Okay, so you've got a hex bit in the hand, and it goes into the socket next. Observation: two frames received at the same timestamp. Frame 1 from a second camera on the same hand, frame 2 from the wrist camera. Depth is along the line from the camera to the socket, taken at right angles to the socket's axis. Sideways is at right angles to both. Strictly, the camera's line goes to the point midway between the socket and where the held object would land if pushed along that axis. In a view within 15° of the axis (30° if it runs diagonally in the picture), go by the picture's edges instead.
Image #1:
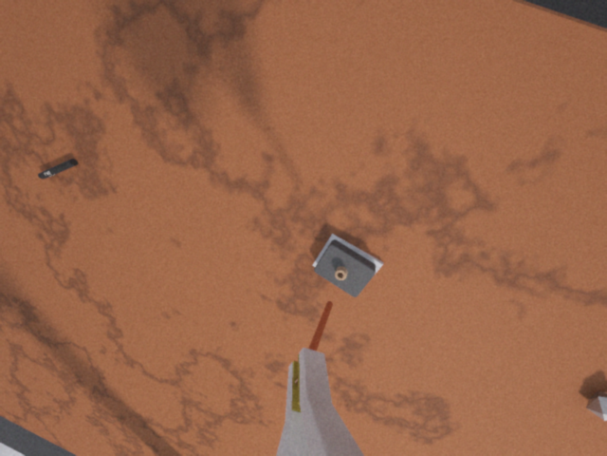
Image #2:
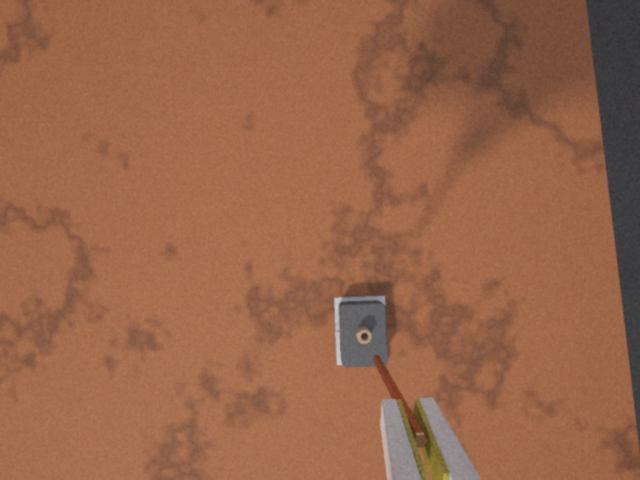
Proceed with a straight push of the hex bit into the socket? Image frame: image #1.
Yes. It's lined up and straight, so slide it straight in.
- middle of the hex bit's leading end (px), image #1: (329, 303)
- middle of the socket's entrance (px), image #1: (340, 275)
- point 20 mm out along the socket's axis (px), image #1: (334, 292)
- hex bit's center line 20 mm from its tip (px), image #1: (320, 328)
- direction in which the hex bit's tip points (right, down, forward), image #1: [0.31, -0.32, 0.89]
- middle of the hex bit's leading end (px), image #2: (376, 358)
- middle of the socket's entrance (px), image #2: (364, 336)
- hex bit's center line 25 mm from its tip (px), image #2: (392, 387)
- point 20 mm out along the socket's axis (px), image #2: (371, 349)
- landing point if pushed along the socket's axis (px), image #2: (364, 336)
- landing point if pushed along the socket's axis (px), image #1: (340, 275)
